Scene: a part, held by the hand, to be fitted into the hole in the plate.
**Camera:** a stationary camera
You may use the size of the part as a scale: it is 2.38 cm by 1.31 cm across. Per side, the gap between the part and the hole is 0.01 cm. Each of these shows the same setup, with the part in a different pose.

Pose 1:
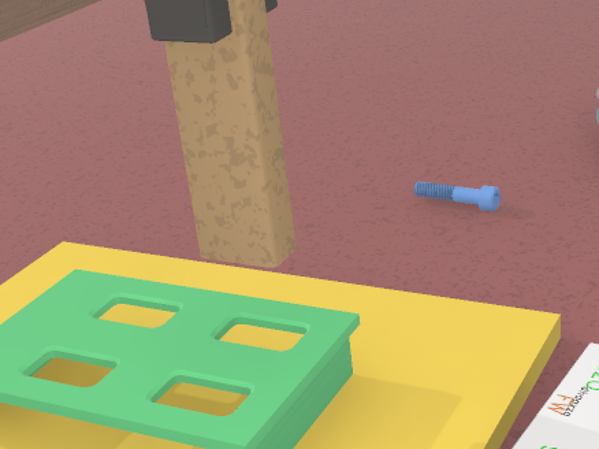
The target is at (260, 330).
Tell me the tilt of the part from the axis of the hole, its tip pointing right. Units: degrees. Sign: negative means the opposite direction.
0
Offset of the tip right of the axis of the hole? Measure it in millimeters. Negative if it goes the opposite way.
0.0
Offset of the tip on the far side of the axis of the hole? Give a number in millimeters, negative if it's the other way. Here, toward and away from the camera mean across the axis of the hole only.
0.0
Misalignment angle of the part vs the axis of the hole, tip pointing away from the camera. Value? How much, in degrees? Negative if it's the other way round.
0
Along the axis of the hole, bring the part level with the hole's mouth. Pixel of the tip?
(260, 330)
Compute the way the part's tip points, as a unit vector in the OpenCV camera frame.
[0.09, 0.89, 0.44]

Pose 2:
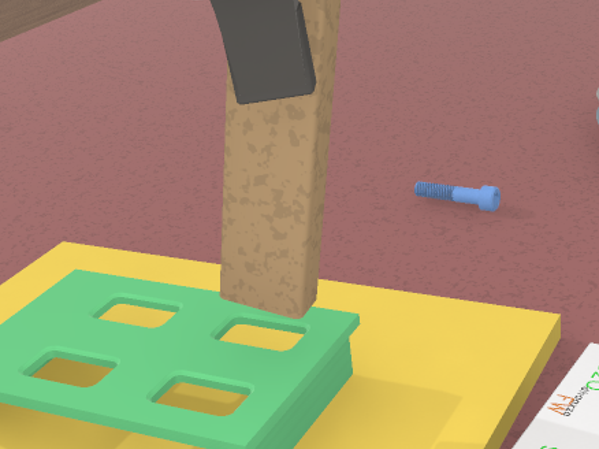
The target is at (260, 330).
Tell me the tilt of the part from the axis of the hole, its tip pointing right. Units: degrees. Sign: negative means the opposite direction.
-10
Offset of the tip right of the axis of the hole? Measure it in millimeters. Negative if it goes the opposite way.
3.5
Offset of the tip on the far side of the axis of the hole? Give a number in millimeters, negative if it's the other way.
-7.2
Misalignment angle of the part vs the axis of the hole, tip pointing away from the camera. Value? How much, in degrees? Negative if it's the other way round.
4
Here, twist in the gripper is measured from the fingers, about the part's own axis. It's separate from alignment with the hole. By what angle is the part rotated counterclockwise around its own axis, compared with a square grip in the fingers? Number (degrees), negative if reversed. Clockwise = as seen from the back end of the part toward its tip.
-17
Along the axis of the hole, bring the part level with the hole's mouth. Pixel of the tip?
(274, 342)
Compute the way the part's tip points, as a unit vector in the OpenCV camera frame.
[-0.09, 0.87, 0.49]

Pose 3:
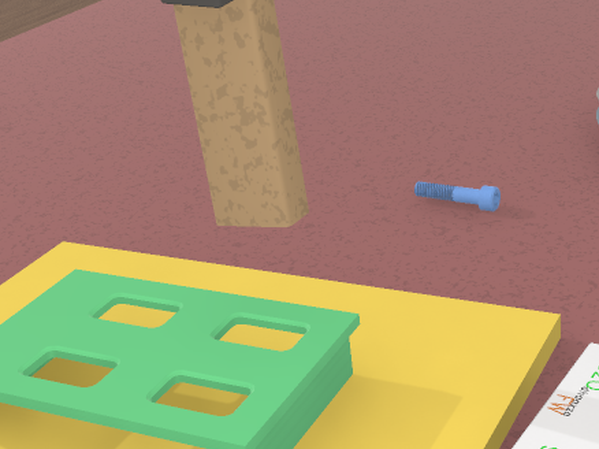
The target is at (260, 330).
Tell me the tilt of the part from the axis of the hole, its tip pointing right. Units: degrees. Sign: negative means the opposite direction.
2
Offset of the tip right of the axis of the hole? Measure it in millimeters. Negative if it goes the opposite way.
5.1
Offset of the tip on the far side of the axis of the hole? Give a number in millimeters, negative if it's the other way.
10.3
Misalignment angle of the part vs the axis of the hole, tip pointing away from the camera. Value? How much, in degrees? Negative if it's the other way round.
-6
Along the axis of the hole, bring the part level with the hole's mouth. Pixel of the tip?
(275, 310)
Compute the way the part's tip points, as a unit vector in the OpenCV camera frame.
[0.14, 0.93, 0.35]

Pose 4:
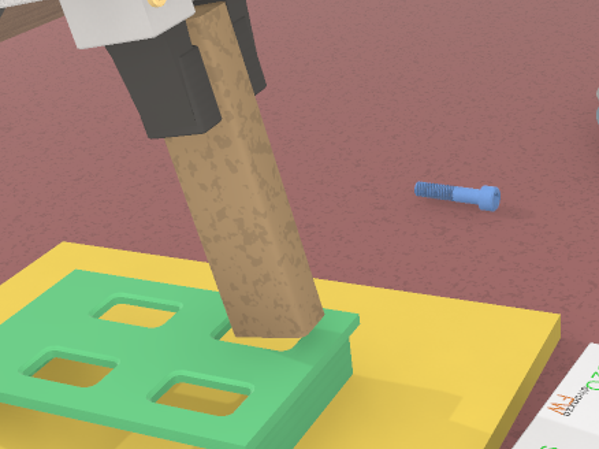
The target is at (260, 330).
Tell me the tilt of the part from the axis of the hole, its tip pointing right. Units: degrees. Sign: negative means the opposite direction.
10
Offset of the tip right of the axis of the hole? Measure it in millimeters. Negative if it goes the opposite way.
5.5
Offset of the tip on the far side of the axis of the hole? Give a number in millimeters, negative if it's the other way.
-3.2
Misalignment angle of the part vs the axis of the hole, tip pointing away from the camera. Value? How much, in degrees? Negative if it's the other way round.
-4
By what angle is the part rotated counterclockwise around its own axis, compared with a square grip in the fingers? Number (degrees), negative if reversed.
0
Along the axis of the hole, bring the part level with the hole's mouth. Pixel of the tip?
(280, 333)
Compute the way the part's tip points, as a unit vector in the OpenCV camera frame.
[0.26, 0.88, 0.39]

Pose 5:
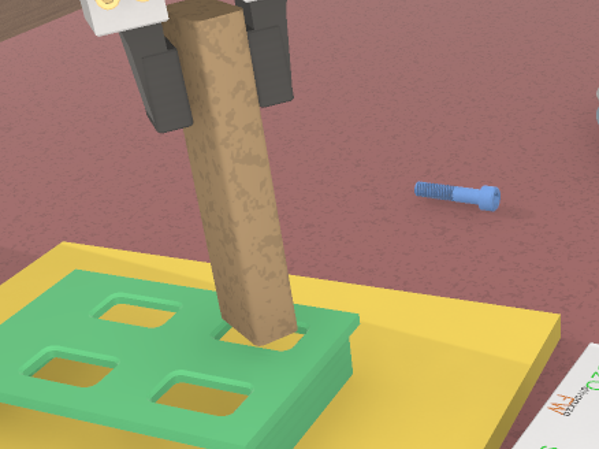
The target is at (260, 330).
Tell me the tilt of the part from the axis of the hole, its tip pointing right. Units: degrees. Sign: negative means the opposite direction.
2
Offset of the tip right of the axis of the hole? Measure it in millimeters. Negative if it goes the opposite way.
0.0
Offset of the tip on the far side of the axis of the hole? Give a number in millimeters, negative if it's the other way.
-0.1
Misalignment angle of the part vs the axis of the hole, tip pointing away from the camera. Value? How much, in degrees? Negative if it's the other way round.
-1
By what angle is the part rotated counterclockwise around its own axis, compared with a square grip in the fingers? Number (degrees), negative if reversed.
13
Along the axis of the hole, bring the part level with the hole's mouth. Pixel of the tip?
(260, 331)
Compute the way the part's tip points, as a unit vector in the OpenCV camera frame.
[0.12, 0.89, 0.43]

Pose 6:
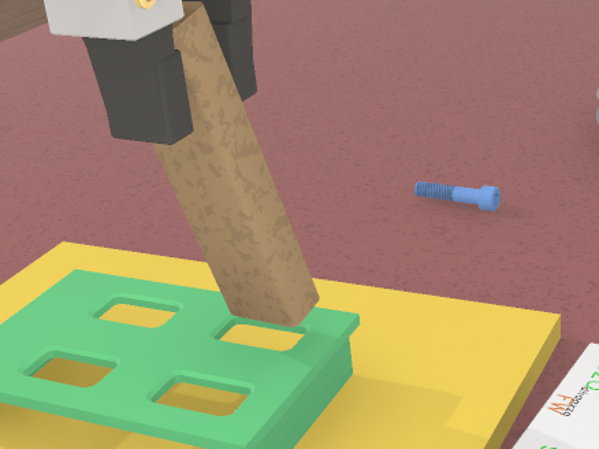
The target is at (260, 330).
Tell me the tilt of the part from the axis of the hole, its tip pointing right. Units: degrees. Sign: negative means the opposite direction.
12
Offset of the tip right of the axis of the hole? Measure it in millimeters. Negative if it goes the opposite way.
4.9
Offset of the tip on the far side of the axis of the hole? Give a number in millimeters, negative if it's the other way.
-3.9
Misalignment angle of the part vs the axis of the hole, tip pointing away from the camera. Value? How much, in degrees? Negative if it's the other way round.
8
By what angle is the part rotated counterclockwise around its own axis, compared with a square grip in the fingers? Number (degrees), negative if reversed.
-6
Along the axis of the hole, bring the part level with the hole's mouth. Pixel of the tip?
(278, 335)
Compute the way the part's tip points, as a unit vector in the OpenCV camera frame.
[0.28, 0.77, 0.57]
